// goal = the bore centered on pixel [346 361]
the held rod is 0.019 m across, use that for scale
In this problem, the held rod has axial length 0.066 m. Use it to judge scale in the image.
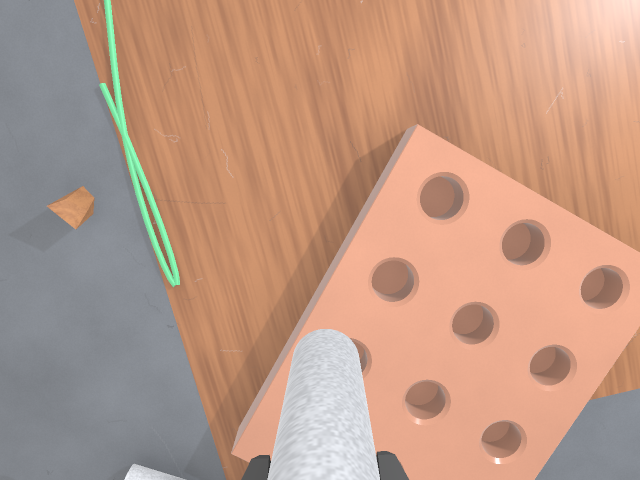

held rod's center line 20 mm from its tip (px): (325, 395)
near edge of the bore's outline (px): (344, 341)
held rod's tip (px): (325, 361)
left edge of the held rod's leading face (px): (292, 364)
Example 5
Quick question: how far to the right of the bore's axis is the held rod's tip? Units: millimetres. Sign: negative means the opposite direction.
-7.5
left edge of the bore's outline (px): (326, 364)
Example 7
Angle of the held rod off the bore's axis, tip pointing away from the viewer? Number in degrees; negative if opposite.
1
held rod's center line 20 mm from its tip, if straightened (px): (327, 396)
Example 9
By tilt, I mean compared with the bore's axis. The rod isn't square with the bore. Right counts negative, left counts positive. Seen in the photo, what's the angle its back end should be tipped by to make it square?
-2°
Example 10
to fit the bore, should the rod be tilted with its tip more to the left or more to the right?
left
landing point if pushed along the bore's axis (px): (321, 284)
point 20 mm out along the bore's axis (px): (350, 380)
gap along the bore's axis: 85.4 mm
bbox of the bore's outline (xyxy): [326, 341, 367, 381]
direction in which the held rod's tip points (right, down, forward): [0.02, -0.13, 0.99]
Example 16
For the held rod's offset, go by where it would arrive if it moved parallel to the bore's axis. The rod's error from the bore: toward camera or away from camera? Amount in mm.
Toward camera, 40.3 mm.
